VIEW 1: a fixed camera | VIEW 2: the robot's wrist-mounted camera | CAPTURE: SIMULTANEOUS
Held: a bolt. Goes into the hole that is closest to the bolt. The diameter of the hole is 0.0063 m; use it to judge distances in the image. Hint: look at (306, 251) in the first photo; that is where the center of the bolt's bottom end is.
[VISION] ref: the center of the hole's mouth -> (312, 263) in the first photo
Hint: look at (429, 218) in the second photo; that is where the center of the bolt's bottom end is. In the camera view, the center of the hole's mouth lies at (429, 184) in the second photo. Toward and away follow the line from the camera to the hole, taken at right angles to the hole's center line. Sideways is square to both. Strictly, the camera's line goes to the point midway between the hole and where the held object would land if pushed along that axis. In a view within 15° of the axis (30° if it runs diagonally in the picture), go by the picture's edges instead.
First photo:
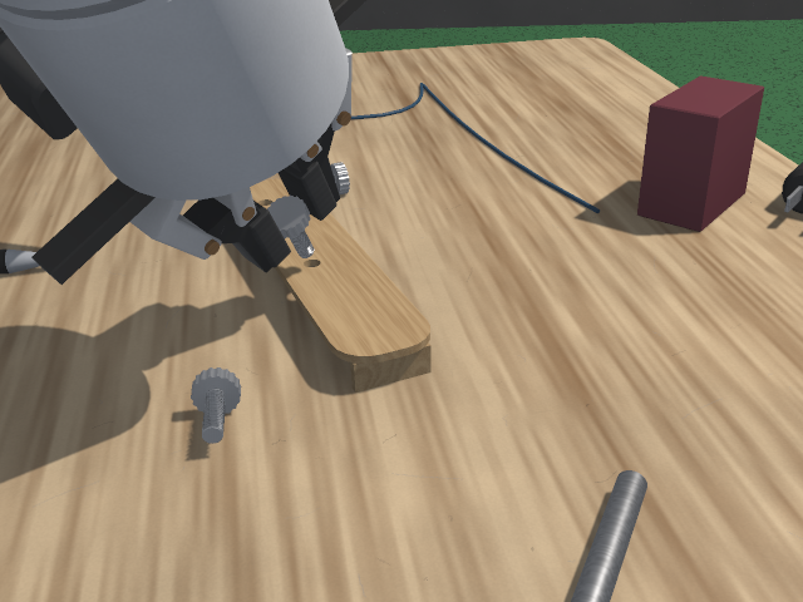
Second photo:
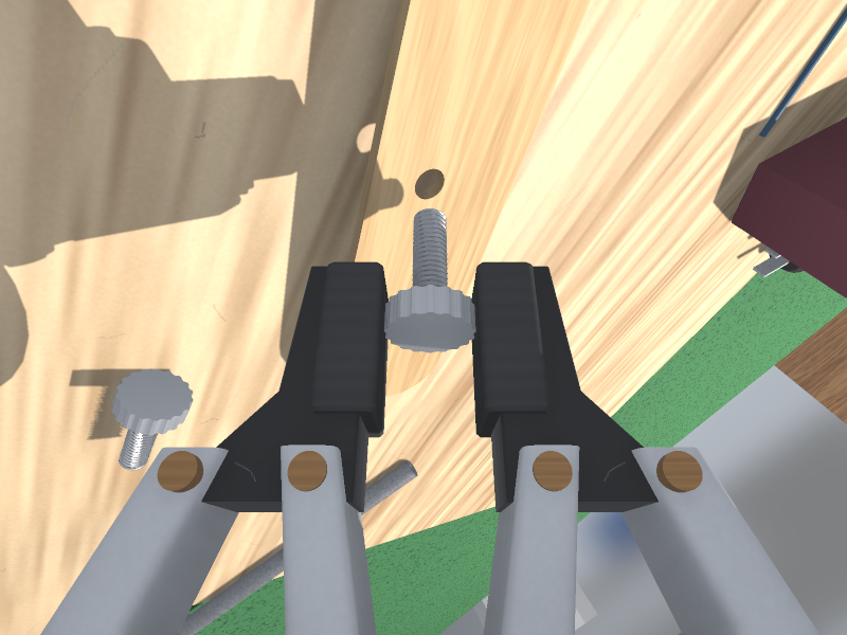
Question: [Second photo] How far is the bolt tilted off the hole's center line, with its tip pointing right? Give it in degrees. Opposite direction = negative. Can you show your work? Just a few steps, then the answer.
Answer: Tip at (429, 218)
20 mm back along its center line: (429, 316)
If it were straight, that would be at (489, 288)
The difference has a component of 63.4 px left
At about 6.34 px/mm, that's 63.4 / 6.34 = 10.0 mm
Its rear end leans asin(10.0 / 20) = 30° that way, so its tip points right
Final answer: +30
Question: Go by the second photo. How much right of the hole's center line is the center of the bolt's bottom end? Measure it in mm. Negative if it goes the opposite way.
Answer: -4.1
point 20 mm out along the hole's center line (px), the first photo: (307, 212)
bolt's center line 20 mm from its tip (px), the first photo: (288, 218)
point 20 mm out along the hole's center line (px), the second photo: (486, 246)
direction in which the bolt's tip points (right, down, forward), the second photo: [0.00, -0.88, 0.47]
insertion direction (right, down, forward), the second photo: [-0.46, -0.67, 0.58]
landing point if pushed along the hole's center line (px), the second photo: (413, 199)
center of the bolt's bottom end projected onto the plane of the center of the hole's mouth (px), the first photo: (307, 268)
